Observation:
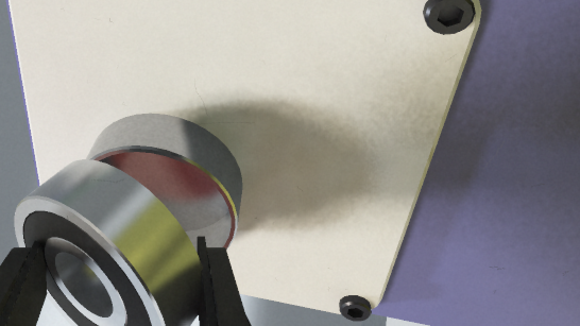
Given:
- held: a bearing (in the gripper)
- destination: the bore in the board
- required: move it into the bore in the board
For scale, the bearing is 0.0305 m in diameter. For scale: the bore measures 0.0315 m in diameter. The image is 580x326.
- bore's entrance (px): (152, 213)
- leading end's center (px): (125, 241)
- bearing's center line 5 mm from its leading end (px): (104, 263)
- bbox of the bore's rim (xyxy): [78, 152, 230, 266]
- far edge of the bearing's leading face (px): (114, 288)
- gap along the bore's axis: 17.8 mm
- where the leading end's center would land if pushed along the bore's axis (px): (152, 165)
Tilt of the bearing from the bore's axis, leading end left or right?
right
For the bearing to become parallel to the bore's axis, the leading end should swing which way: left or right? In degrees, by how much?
left, 23°
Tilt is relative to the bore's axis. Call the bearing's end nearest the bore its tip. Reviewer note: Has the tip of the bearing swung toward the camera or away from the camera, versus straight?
The tip has swung 6° toward the camera.
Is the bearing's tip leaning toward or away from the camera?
It's leaning toward the camera.
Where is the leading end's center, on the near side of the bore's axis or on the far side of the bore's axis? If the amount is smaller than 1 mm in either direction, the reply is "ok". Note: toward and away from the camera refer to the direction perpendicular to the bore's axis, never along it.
near side
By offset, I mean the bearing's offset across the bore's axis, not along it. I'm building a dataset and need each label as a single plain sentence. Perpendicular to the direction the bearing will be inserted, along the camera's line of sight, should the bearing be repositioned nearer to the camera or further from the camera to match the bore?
It should be repositioned further from the camera.
